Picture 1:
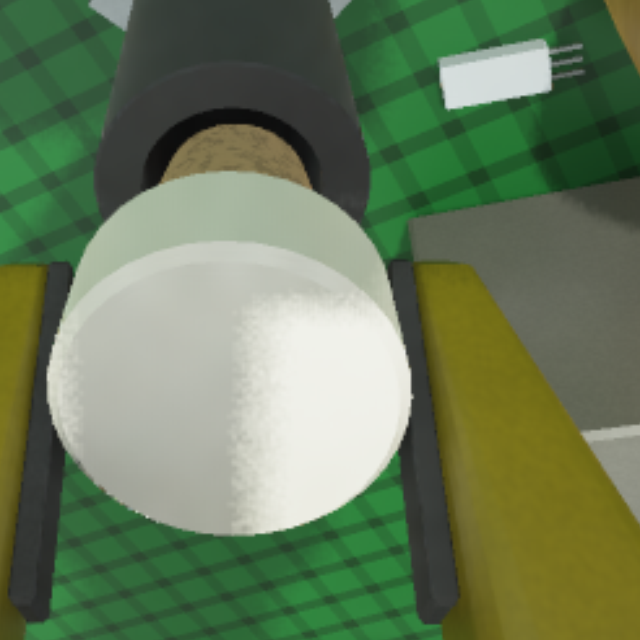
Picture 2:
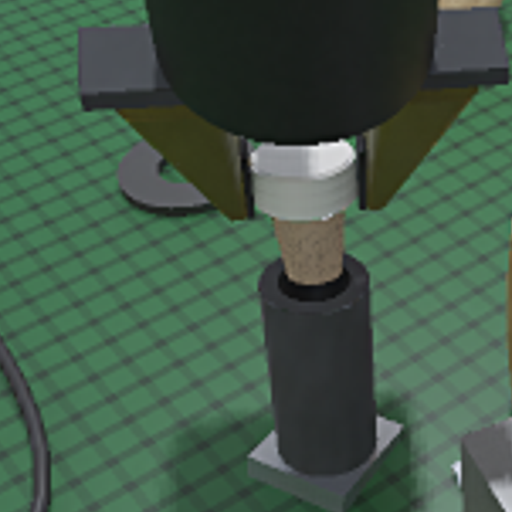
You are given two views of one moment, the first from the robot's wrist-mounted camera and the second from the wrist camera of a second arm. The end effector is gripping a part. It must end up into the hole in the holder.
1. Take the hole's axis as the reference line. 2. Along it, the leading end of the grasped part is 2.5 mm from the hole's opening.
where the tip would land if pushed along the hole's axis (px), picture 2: x=315, y=276

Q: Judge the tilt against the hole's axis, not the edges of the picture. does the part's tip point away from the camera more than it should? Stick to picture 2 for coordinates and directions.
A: no

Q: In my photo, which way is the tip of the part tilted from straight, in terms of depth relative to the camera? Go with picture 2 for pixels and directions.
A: Toward the camera
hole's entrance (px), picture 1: x=231, y=188

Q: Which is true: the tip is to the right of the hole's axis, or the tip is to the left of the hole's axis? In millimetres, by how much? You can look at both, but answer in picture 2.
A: 0 mm
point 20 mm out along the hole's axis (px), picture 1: x=232, y=305
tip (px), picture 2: x=314, y=269
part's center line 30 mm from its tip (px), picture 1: x=229, y=365
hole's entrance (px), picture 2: x=314, y=279
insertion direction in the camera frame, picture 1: [0.02, -0.47, 0.88]
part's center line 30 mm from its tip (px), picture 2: x=303, y=171
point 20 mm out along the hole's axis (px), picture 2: x=309, y=219
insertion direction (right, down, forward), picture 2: [-0.03, 0.78, 0.63]

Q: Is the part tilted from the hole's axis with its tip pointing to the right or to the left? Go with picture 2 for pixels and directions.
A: right

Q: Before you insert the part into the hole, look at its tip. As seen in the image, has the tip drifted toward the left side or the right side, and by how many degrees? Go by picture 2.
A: The right side, 1.5 degrees

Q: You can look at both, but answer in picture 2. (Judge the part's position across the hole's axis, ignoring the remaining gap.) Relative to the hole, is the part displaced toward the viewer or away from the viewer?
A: Away from the viewer
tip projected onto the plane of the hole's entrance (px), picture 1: x=235, y=177
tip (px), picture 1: x=235, y=189

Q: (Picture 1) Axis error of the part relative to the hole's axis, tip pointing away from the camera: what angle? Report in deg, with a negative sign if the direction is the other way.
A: 5.1

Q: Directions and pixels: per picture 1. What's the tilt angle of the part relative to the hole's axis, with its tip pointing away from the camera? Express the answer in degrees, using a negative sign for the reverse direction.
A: 5.1
